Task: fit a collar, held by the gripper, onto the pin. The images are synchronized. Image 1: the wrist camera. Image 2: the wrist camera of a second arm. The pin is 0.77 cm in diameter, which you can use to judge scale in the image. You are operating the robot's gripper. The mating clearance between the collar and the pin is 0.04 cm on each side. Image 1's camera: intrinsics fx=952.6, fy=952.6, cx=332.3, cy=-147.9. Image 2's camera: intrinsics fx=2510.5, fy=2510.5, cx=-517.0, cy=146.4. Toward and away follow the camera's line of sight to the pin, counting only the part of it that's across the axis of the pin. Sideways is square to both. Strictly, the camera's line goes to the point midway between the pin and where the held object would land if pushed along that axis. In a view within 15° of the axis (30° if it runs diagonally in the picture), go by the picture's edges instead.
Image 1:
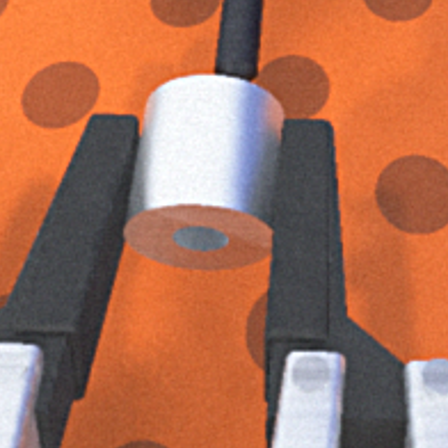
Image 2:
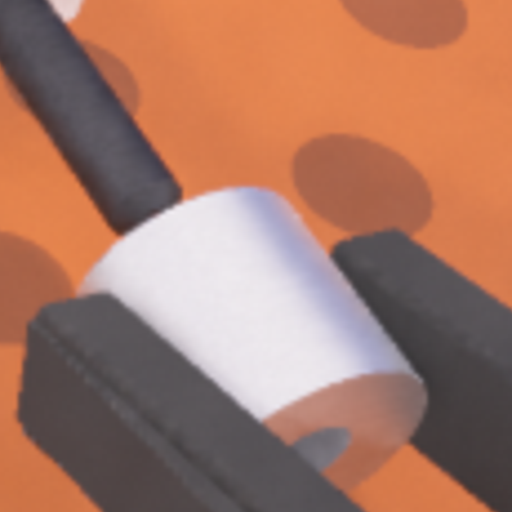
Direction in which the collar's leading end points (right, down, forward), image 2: [-0.34, -0.71, 0.61]
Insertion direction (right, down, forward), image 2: [-0.34, -0.71, 0.61]

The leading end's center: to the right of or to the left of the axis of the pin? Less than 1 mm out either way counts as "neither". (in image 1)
Left

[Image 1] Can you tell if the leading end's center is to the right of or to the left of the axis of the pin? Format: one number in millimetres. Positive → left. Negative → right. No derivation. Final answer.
2.7
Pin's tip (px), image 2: (155, 222)
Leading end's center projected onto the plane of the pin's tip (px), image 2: (139, 214)
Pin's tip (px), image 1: (234, 80)
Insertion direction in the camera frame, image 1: [0.02, -0.69, 0.72]

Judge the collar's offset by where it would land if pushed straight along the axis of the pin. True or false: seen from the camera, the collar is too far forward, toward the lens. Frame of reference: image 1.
True

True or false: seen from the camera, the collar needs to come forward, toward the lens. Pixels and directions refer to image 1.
False
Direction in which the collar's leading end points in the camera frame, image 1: [0.02, -0.69, 0.72]
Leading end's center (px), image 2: (179, 272)
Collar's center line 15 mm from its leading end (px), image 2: (266, 399)
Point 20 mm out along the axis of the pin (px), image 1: (223, 190)
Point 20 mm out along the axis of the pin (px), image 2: (269, 386)
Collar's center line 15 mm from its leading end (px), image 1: (205, 198)
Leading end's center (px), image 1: (215, 112)
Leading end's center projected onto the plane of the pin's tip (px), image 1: (219, 74)
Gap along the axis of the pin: 7.3 mm
